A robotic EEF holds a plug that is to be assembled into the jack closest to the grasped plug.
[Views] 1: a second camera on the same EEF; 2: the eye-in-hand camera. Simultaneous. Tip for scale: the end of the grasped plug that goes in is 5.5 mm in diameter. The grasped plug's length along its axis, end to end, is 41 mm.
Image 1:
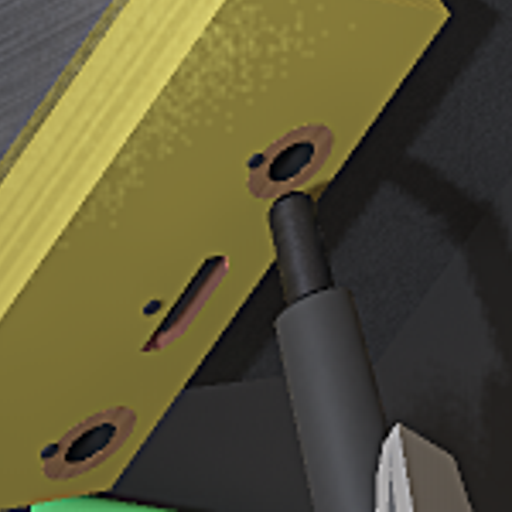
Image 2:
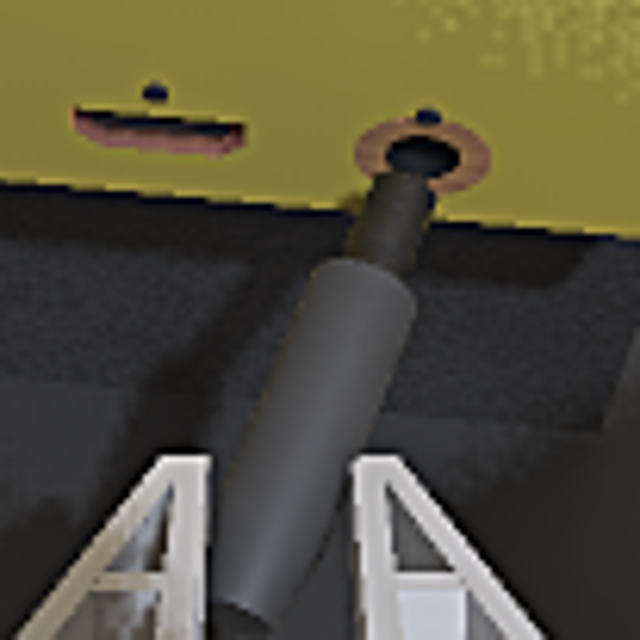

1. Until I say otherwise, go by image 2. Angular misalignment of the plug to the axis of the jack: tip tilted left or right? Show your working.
Tip at (407, 184)
30 mm back along its center line: (282, 496)
If it were straight, that would be at (377, 518)
The difference has a component of 96.7 px left
At about 13.37 px/mm, that's 96.7 / 13.37 = 7.2 mm
Its rear end leans asin(7.2 / 30) = 14° that way, so its tip points right
So: Right
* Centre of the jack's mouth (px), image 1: (291, 161)
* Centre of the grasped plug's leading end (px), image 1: (288, 199)
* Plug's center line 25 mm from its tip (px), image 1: (353, 472)
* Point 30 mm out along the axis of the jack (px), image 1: (419, 431)
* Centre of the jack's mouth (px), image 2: (422, 157)
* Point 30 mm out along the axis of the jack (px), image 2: (394, 481)
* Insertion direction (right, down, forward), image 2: [0.10, -0.91, 0.40]
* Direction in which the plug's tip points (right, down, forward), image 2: [0.34, -0.85, 0.39]
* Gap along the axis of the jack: 4.1 mm
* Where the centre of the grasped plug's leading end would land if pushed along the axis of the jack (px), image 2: (411, 141)
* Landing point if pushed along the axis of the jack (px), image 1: (273, 168)
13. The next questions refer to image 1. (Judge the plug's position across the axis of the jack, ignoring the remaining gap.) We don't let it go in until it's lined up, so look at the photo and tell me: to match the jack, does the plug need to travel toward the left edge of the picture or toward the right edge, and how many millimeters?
Toward the right edge, 2.1 mm
